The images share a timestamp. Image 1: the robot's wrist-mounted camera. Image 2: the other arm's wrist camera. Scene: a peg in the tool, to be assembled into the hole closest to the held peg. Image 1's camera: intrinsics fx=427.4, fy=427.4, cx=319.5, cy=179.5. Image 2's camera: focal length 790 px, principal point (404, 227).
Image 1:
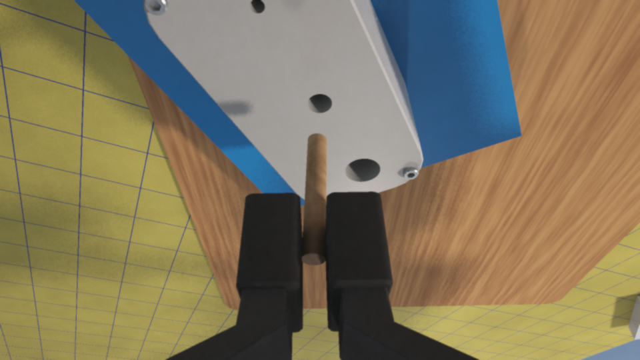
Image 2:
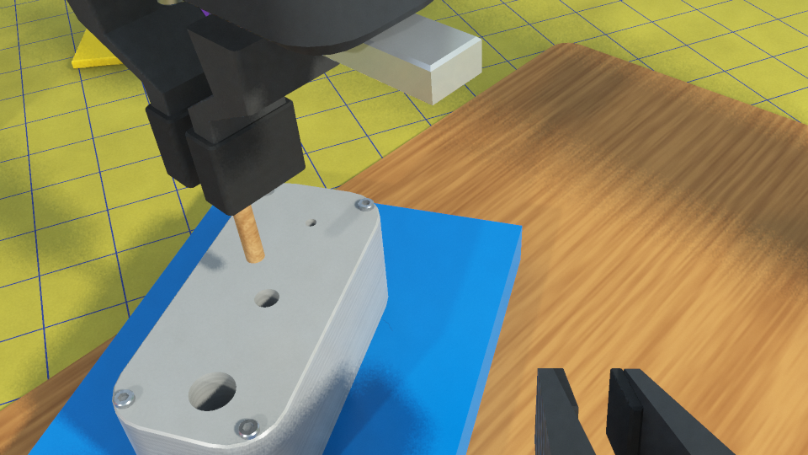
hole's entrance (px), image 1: (319, 103)
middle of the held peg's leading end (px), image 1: (317, 140)
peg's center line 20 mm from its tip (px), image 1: (315, 210)
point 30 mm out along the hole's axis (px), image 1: (323, 198)
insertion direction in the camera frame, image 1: [-0.02, -0.77, 0.64]
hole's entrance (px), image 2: (266, 298)
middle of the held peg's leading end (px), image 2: (255, 256)
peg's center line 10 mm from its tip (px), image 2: (246, 224)
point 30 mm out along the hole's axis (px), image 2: (243, 204)
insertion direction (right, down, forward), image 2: [0.06, 0.75, 0.66]
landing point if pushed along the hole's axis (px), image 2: (265, 295)
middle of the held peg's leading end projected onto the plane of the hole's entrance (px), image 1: (316, 103)
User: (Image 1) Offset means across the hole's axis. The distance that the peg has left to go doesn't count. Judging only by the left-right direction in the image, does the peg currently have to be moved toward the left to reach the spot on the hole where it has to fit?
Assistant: No
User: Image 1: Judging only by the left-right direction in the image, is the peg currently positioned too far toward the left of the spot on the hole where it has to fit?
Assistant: Yes
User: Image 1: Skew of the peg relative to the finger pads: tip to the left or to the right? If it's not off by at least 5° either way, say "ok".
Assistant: ok
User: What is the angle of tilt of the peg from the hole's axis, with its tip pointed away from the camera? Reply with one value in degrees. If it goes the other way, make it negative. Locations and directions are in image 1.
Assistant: 0
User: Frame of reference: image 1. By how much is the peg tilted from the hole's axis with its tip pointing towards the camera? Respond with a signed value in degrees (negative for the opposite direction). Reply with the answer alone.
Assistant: 0
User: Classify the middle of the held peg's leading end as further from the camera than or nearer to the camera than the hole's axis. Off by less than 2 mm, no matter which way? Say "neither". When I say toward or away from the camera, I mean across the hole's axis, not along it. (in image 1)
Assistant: neither
